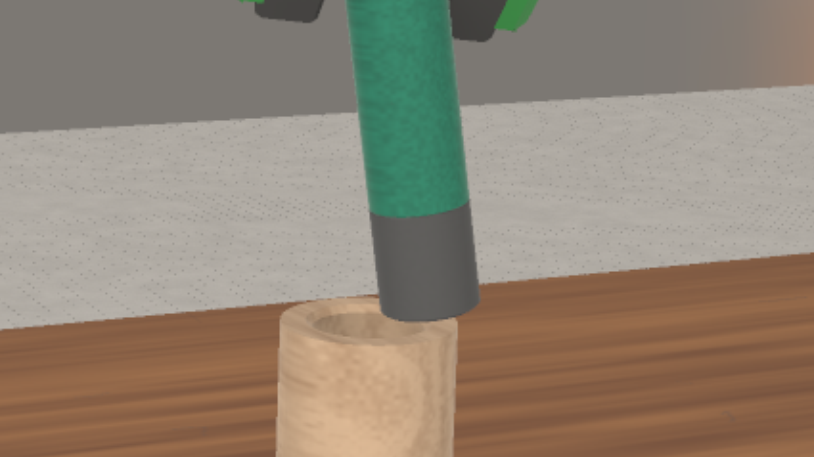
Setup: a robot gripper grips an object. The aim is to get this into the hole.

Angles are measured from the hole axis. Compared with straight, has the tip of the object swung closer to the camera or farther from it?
farther
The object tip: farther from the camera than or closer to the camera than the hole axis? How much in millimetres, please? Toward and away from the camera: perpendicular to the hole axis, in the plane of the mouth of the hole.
closer, 16 mm
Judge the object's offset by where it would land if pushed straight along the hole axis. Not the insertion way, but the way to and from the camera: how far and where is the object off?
16 mm too close to the camera
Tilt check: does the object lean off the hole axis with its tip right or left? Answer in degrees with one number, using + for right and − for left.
8.1
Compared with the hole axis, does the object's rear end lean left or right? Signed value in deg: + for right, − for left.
-8.1
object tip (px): [430, 307]
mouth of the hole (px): [369, 320]
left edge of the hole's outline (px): [312, 318]
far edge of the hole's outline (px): [370, 305]
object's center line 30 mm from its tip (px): [399, 27]
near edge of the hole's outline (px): [367, 336]
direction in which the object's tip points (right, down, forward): [0.11, 0.98, 0.19]
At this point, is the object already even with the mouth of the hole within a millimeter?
no
